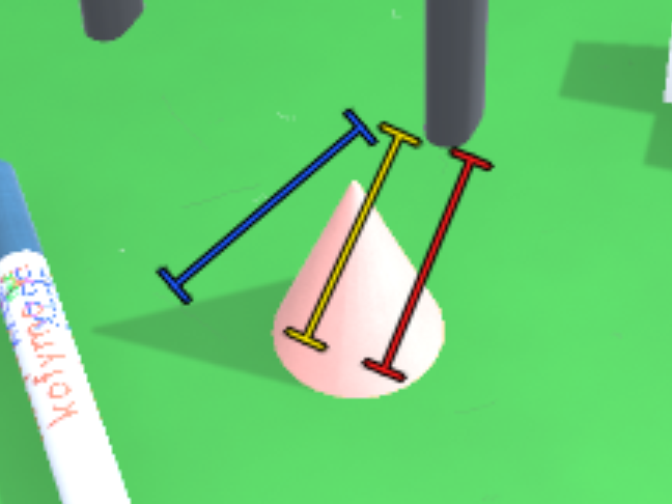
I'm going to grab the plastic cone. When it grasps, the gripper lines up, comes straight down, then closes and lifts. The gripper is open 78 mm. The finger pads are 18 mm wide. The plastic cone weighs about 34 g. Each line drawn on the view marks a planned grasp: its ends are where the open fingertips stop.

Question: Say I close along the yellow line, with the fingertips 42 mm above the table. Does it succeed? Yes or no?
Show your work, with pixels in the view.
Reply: Open fingertips: (305, 339) and (399, 134)
Way in: clear.
The fingers overlap it by 17 mm from their tips.
Width at the pads: 13 mm
Once gripped, the pads press on it about 20° from head-on.
Weight: about 34 g
Center of mass: (357, 293), 0 mm horizontally from the middle of where it's gripped
The pads can hold that.
Answer: Yes
